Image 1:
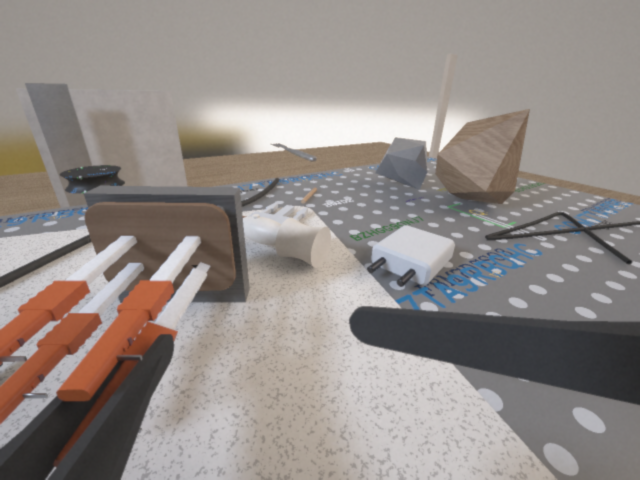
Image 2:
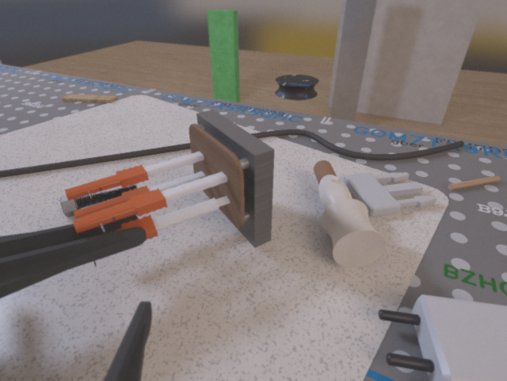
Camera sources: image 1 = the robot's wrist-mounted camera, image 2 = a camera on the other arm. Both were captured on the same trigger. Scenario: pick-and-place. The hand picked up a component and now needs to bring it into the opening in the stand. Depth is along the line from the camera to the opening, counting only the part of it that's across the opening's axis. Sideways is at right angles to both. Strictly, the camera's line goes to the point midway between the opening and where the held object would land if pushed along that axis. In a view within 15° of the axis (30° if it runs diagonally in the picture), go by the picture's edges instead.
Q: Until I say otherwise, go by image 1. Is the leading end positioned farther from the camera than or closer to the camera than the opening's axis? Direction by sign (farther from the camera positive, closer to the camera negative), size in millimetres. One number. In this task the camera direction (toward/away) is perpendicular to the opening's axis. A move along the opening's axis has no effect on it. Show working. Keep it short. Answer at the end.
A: Image 1: leading end at (205,264), opening at (197,266)
Image 2: leading end at (228,199), opening at (225,197)
Let g be the gap along the axis, d the offset away from image 1's camera, and s the offset to the right in image 1
s ≈ 2.4 mm
In image 1 it looks -2.1 mm out along the axis: 0.62 g + 0.79 d - 0.01 s = -2.1
In image 2 it looks -1.1 mm out along the axis: 0.93 g + 0.35 d - 0.11 s = -1.1
Solving: g = 0.1 mm, d = -2.7 mm
Final answer: -2.7
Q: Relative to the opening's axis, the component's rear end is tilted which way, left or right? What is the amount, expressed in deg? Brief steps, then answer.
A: Leading end at (205,264)
30 mm back along its center line: (175,309)
If it were straight, that would be at (178,309)
The difference has a component of 2.7 px left
At about 2.86 px/mm, that's 2.7 / 2.86 = 0.9 mm
Its rear end leans asin(0.9 / 30) = 2° that way, so its leading end points right
Final answer: left, 2°
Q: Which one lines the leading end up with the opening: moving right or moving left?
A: left
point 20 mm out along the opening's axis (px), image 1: (180,294)
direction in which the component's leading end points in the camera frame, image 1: [0.01, -0.43, 0.90]
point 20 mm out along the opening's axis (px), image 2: (192,210)
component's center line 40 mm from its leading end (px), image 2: (155,225)
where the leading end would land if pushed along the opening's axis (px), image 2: (228,199)
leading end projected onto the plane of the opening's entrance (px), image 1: (205,264)
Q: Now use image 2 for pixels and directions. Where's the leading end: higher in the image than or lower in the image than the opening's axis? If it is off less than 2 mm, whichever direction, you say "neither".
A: neither
